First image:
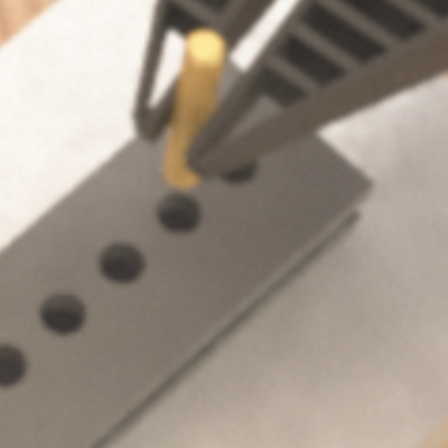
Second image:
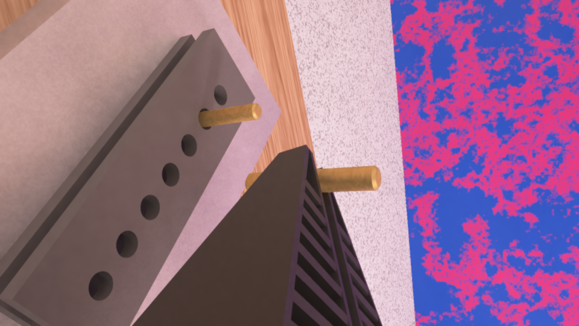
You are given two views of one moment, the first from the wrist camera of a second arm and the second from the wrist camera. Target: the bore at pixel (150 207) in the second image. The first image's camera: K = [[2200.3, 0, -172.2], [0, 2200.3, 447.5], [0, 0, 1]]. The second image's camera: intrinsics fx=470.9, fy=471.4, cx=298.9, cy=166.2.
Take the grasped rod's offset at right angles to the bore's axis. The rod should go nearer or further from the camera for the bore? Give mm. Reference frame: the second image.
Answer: Further, 4.1 mm.
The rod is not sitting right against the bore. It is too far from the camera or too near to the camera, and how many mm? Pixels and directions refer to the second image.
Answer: Too near to the camera, by 4.1 mm.
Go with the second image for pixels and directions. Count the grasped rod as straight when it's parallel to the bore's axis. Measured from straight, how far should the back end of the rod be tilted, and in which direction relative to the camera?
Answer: 2°, toward the camera
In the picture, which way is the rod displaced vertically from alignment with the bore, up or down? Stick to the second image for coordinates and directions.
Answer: Up
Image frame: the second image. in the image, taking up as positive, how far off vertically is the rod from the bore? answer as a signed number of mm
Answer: +4.5 mm
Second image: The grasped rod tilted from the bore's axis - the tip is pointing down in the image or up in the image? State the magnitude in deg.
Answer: Up, 1°
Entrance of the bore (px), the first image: [121, 263]
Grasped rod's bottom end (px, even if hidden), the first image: [181, 173]
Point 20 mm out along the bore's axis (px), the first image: [137, 197]
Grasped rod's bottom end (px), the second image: [249, 183]
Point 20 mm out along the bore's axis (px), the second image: [208, 205]
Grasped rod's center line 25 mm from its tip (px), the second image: [355, 178]
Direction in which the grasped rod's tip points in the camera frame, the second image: [-0.89, 0.06, 0.45]
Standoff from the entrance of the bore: 35.5 mm
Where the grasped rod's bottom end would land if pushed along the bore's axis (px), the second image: [137, 190]
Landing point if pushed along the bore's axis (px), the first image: [149, 293]
